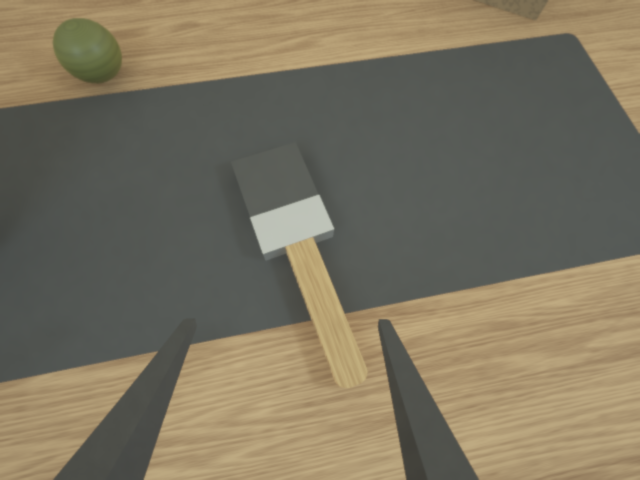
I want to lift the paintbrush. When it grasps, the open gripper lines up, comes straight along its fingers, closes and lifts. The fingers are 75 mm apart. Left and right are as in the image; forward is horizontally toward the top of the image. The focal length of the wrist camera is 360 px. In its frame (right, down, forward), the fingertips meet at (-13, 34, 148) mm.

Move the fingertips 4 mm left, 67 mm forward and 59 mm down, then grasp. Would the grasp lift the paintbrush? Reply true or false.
true

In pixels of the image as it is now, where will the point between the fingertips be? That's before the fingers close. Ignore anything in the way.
(291, 230)

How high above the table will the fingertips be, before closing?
9 mm

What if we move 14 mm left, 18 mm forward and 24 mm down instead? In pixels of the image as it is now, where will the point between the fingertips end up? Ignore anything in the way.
(263, 293)

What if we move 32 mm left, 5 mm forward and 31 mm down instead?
(227, 321)
